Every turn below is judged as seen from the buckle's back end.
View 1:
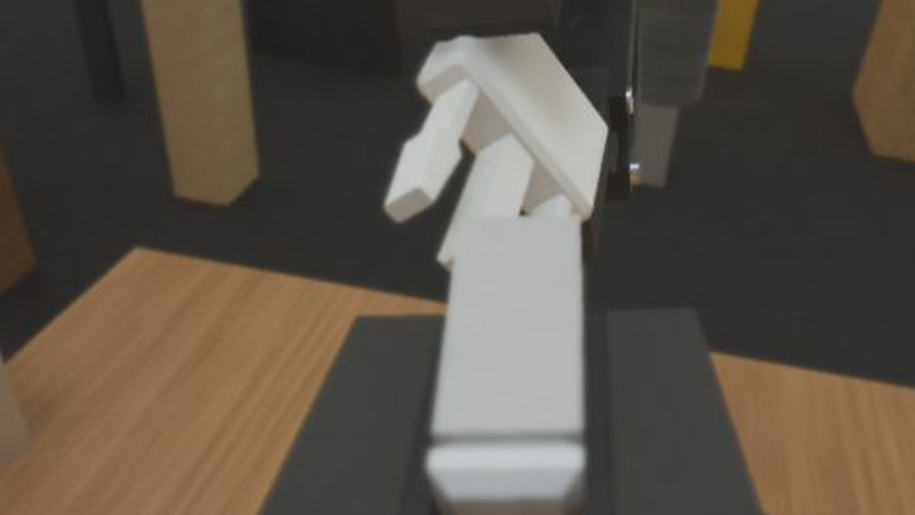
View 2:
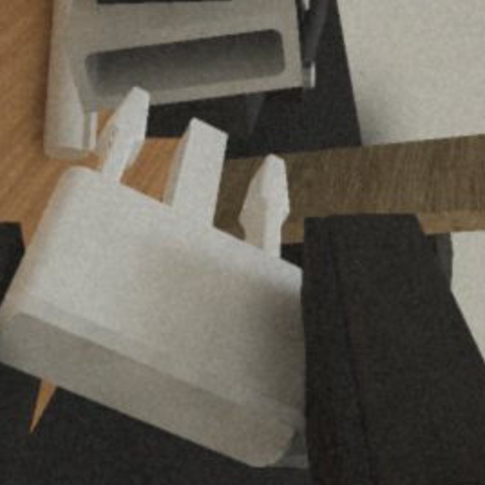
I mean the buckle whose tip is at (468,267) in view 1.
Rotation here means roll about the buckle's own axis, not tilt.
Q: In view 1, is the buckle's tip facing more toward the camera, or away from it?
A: Toward

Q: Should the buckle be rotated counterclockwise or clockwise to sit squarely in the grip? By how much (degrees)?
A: 28 degrees counterclockwise

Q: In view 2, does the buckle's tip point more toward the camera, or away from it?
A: Away
